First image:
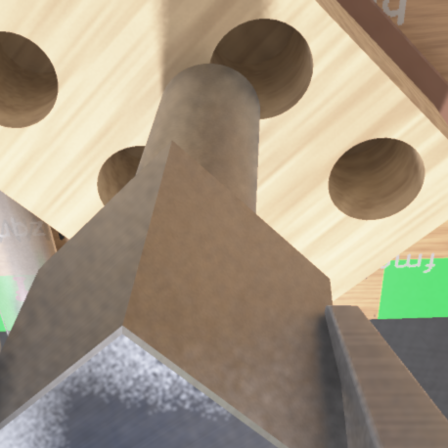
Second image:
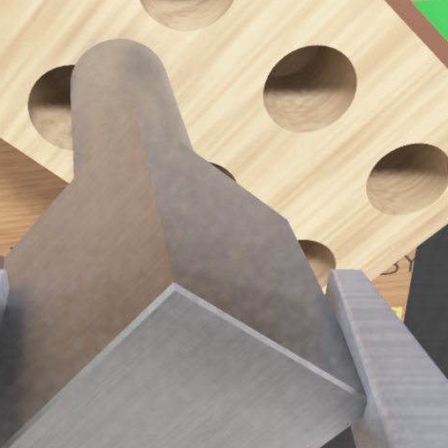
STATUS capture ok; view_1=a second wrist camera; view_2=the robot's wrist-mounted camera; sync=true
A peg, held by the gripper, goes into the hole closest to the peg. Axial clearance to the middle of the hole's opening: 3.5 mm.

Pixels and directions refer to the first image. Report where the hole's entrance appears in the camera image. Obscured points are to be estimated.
(260, 71)

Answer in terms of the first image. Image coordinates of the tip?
(210, 109)

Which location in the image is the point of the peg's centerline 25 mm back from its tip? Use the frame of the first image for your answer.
(201, 155)

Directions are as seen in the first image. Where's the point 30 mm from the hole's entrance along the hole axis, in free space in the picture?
(270, 122)

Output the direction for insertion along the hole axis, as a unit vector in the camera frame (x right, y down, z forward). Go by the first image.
[0.05, -0.60, 0.80]

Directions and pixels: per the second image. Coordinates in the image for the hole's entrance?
(75, 109)

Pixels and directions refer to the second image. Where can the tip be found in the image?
(119, 83)

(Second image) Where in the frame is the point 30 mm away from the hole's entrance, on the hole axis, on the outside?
(67, 165)

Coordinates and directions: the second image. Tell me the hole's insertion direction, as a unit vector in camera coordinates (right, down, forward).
[-0.05, -0.59, 0.80]

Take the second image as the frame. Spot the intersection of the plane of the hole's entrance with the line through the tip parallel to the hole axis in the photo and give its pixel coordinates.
(119, 78)

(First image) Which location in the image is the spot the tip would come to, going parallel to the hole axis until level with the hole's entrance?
(209, 103)

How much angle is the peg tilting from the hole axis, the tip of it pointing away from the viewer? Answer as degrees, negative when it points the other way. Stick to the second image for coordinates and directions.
1.0

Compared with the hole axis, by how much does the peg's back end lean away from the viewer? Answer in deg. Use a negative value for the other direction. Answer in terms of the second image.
-1.0

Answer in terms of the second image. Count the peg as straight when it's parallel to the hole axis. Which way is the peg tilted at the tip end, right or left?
Left

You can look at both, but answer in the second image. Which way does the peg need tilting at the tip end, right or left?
Right

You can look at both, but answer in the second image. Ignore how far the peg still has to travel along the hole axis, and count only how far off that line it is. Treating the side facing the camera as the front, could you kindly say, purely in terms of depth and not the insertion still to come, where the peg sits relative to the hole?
In front of it

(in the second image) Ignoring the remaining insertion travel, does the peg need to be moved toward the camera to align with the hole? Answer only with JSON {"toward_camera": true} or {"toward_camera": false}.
{"toward_camera": false}
